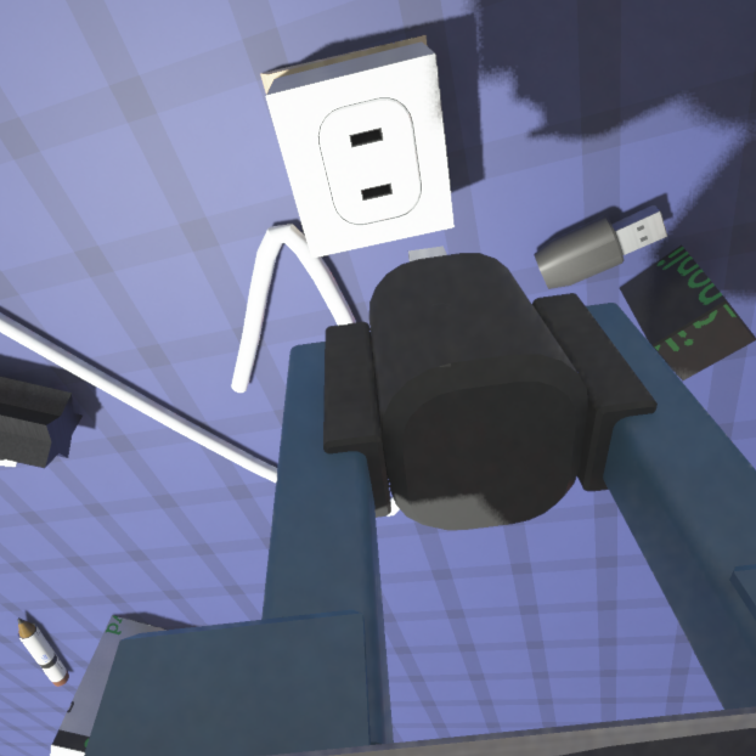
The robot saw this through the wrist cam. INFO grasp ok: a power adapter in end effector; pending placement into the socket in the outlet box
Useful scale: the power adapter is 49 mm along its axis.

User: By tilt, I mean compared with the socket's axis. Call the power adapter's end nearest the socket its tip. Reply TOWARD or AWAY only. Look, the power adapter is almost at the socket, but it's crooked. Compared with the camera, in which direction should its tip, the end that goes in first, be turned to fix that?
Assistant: TOWARD

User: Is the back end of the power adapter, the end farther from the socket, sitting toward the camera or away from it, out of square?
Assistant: Toward the camera

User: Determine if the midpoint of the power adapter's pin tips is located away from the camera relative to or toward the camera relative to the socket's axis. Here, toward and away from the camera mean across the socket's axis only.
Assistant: Away

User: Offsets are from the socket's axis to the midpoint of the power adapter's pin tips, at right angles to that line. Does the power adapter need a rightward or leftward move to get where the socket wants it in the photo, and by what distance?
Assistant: Leftward, 5 mm

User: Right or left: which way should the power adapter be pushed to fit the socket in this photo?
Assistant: It should be pushed to the left.

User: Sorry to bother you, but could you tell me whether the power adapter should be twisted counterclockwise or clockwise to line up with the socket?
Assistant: Counterclockwise

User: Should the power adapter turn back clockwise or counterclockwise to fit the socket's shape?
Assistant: counterclockwise
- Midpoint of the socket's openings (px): (371, 165)
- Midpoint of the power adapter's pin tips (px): (427, 284)
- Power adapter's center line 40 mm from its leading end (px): (472, 415)
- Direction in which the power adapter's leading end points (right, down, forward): [-0.04, -0.58, 0.81]
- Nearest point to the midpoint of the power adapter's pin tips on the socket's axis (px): (386, 238)
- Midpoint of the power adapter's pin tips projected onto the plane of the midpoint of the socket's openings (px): (403, 203)
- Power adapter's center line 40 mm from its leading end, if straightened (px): (470, 427)
